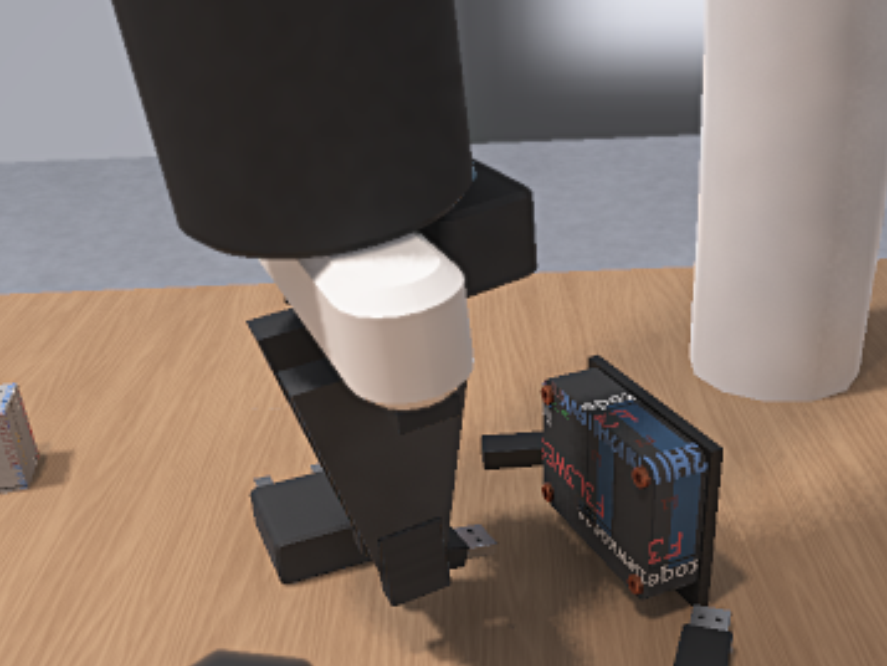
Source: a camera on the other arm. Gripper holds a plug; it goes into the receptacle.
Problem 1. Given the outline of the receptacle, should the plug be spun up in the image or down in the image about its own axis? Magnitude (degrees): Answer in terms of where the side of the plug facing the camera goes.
Can't tell exactly from this view: somewhere between 24 degrees up and 8 degrees down. A closer look or another angle would help.
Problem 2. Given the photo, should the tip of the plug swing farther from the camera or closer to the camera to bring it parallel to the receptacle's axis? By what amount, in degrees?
13 degrees closer
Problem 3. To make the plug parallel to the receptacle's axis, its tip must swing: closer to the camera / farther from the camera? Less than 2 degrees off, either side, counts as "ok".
closer
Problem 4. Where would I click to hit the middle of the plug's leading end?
[487, 539]
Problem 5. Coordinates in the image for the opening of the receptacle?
[586, 510]
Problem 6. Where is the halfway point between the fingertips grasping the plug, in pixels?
[401, 562]
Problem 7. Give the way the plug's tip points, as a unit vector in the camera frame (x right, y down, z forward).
[0.84, -0.10, 0.54]
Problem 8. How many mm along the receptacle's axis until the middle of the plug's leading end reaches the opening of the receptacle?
37 mm
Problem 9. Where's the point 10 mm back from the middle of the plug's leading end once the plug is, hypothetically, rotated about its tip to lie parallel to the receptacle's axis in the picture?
[459, 547]
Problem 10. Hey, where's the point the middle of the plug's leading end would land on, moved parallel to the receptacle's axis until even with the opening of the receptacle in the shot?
[586, 510]
